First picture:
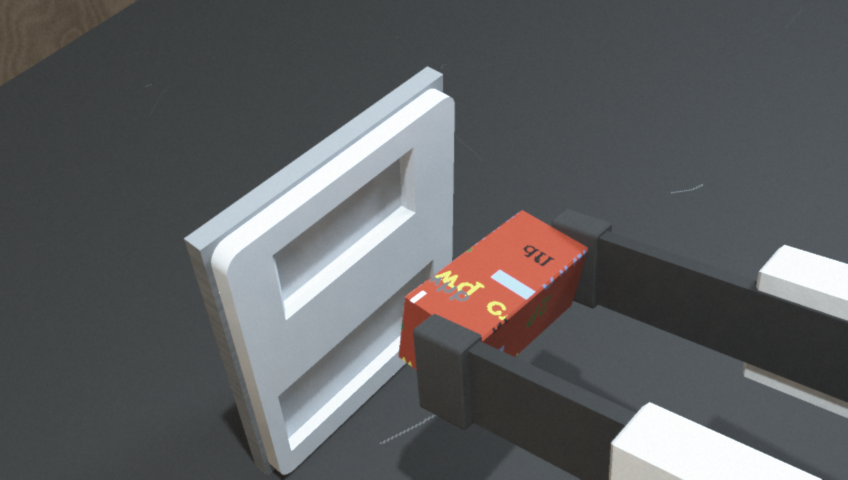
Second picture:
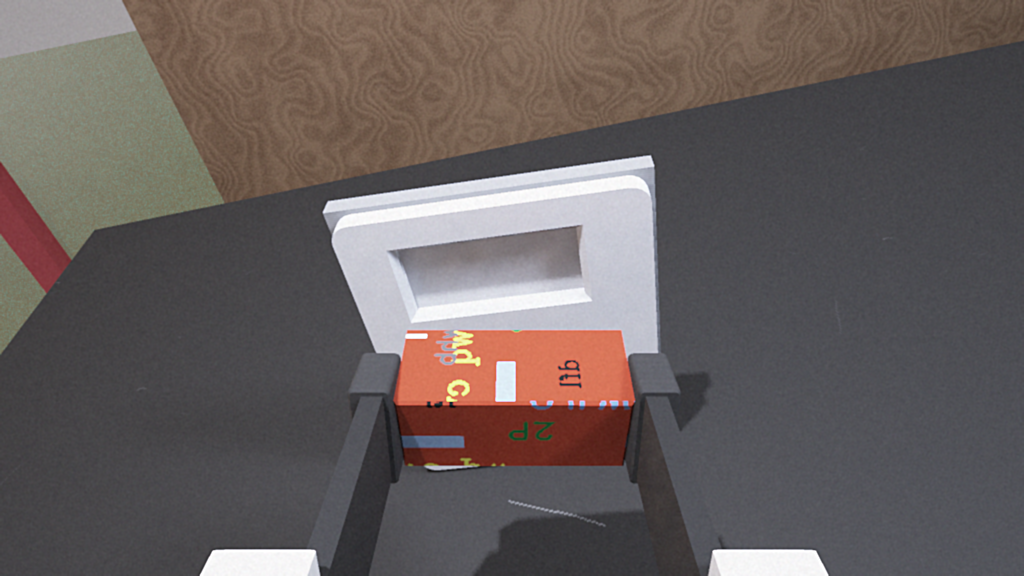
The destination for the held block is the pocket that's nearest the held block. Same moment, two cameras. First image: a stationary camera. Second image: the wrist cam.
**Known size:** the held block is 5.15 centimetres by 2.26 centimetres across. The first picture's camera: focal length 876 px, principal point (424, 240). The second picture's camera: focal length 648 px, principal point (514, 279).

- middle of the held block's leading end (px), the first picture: (460, 279)
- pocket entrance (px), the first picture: (350, 232)
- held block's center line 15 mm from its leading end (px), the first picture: (503, 307)
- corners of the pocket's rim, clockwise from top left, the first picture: (278, 256), (409, 155), (411, 211), (290, 311)
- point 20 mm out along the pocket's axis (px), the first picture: (401, 265)
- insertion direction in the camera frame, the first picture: [-0.76, -0.47, 0.45]
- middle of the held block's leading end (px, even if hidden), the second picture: (514, 361)
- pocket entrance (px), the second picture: (492, 276)
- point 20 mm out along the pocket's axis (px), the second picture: (489, 321)
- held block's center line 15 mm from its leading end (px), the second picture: (514, 407)
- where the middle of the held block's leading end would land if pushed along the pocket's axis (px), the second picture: (515, 274)
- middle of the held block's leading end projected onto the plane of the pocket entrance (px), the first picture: (366, 220)
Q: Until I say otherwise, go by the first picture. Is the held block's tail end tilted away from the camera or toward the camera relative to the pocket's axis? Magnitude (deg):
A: 0.5 degrees away
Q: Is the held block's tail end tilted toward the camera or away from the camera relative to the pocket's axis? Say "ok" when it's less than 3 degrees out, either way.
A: ok
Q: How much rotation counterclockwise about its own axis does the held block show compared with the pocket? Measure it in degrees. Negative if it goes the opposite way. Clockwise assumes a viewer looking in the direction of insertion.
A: -9.3
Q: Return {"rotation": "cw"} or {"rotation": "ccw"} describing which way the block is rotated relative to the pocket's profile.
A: {"rotation": "cw"}
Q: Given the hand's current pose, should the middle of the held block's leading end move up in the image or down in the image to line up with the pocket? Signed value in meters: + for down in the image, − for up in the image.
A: 0.0056
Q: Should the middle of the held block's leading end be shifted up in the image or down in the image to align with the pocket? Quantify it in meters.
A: 0.0056 m down
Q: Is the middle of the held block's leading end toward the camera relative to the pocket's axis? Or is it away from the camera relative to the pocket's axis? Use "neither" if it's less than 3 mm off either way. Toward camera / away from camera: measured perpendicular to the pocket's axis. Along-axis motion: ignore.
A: away
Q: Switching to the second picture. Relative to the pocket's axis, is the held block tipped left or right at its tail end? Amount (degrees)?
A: 0.3 degrees right
